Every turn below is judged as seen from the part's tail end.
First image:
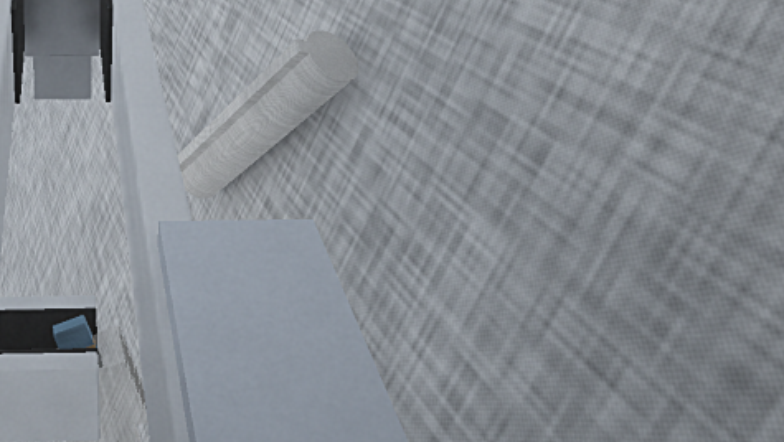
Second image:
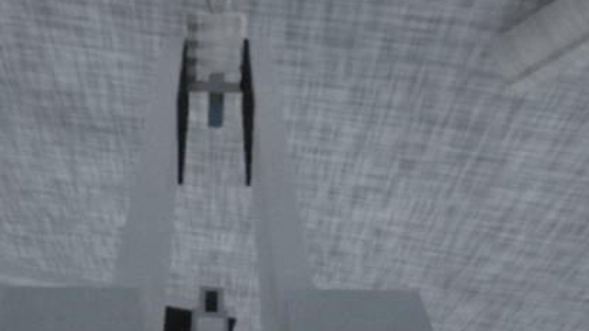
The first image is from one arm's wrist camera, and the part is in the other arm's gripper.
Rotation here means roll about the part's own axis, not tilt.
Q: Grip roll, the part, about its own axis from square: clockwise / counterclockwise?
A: clockwise
